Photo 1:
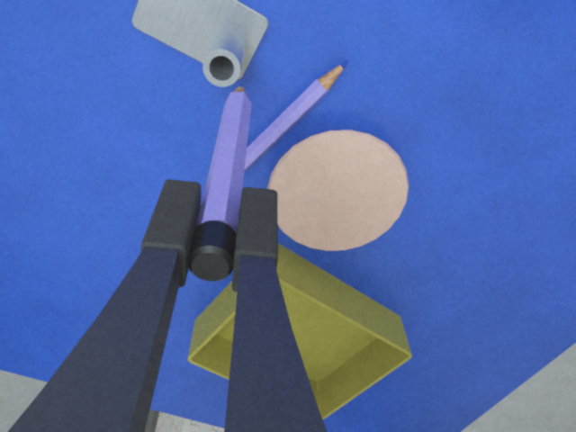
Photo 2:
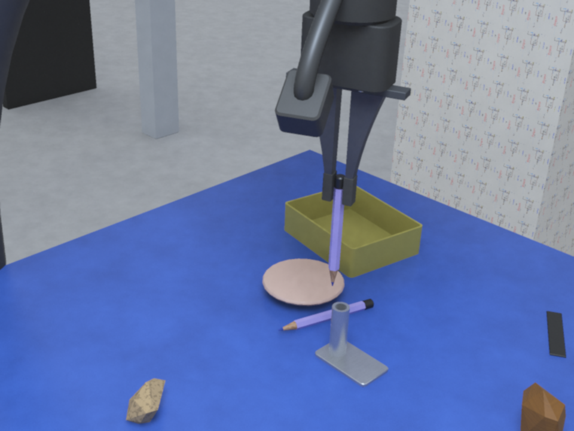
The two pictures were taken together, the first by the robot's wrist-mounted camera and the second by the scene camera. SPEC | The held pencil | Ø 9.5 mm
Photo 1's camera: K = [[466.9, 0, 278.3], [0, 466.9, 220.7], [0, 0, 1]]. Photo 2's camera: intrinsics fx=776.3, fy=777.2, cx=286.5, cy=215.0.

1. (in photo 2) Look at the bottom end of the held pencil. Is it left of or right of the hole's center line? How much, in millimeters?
left, 9 mm
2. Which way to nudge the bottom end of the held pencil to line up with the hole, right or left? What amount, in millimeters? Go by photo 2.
right, 9 mm
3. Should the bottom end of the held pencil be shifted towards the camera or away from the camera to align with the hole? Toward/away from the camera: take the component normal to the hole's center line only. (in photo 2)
towards
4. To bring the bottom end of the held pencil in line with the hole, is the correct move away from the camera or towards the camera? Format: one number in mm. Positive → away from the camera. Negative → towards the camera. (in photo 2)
-3
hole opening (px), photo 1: (221, 68)
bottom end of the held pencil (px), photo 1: (241, 86)
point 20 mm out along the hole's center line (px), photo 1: (216, 84)
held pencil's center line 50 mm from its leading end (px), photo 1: (231, 143)
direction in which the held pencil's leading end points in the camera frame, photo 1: [-0.01, -0.58, 0.82]
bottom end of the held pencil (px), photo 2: (332, 285)
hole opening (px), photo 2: (341, 306)
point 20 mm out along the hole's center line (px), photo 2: (342, 287)
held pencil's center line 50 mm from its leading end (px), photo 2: (336, 236)
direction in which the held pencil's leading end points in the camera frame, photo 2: [-0.04, 0.88, 0.47]
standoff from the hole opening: 20 mm
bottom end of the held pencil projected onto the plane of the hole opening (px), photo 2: (331, 304)
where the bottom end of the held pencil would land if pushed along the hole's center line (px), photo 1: (243, 70)
